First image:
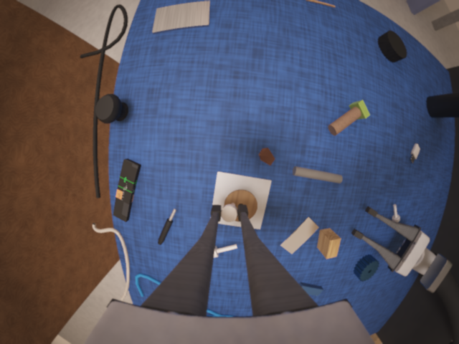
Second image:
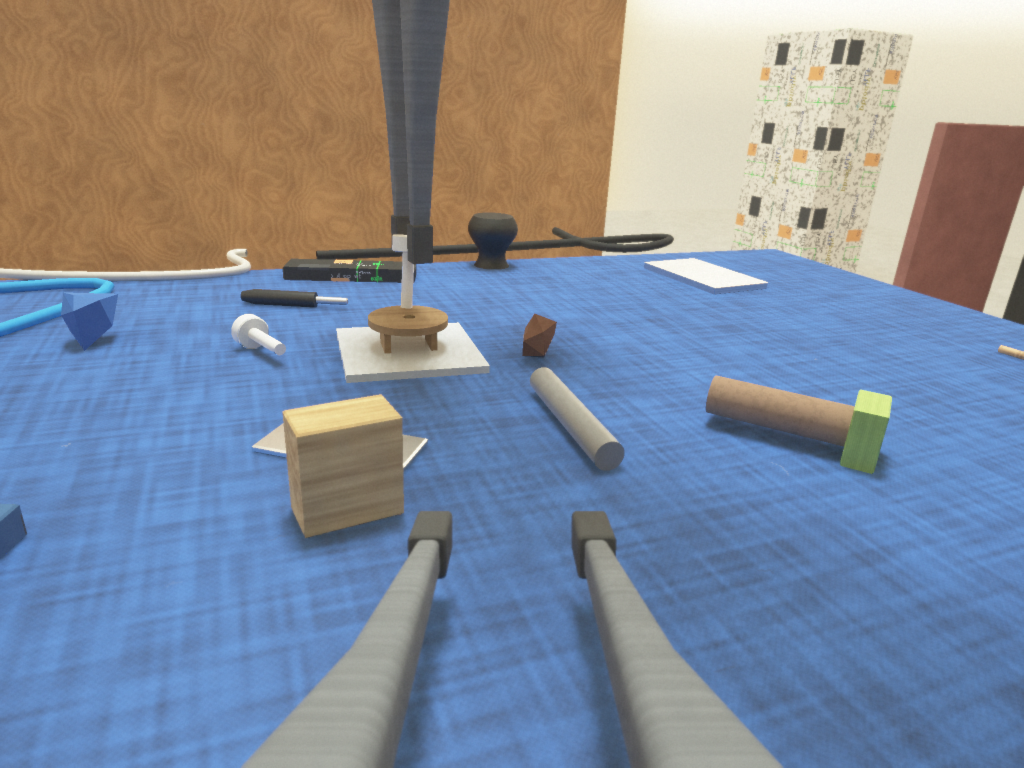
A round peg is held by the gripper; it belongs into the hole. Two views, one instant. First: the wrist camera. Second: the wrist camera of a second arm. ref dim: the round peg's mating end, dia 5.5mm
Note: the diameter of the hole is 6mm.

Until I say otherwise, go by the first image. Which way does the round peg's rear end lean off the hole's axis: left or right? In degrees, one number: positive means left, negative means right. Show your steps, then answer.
Tip at [232, 205]
30 mm back along its center line: [229, 213]
If it were straight, that would be at [233, 216]
The difference has a component of 3.6 px left
At about 1.08 px/mm, that's 3.6 / 1.08 = 3.3 mm
Its rear end leans asin(3.3 / 30) = 6° that way, so its tip points right
Answer: +6
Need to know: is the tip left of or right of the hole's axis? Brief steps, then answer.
Tip at [232, 205], hole at [240, 206]
Gap along the axis ≈ 1.7 mm
Pushed straight in, it lands at [232, 204]
Its miss has a component of 7.8 px left
Scale that way ≈ 0.91 px/mm
Offset = 7.8 / 0.91 = 8.6 mm
Answer: Left
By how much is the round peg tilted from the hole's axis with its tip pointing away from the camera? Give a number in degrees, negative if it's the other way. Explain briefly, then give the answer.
Tip at [232, 205]
30 mm back along its center line: [229, 213]
If it were straight, that would be at [233, 216]
The difference has a component of 3.3 px toward the camera
At about 0.99 px/mm, that's 3.3 / 0.99 = 3.3 mm
Its rear end leans asin(3.3 / 30) = 6° that way, so its tip points away from the camera
Answer: +6
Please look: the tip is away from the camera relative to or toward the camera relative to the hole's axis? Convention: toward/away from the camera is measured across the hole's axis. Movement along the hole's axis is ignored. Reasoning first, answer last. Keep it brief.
The first image: tip at [232, 205], hole at [240, 206]
The second image: tip at [406, 307], hole at [409, 316]
Let g be the gap along the axis, d the offset away from the first image's camera, and s the offset to the right in the first image
s ≈ -8.6 mm
In the first image it looks -2.4 mm out along the axis: 0.35 g + 0.94 d + 0.06 s = -2.4
In the second image it looks 4.3 mm out along the axis: 0.95 g - 0.13 d - 0.27 s = 4.3
Solving: g = 1.7 mm, d = -2.6 mm
Answer: Toward
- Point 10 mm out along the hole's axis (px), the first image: [241, 209]
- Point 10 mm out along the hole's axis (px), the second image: [408, 295]
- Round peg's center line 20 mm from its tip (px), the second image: [408, 265]
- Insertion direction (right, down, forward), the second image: [-0.05, 0.92, 0.39]
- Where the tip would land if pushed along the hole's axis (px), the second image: [406, 310]
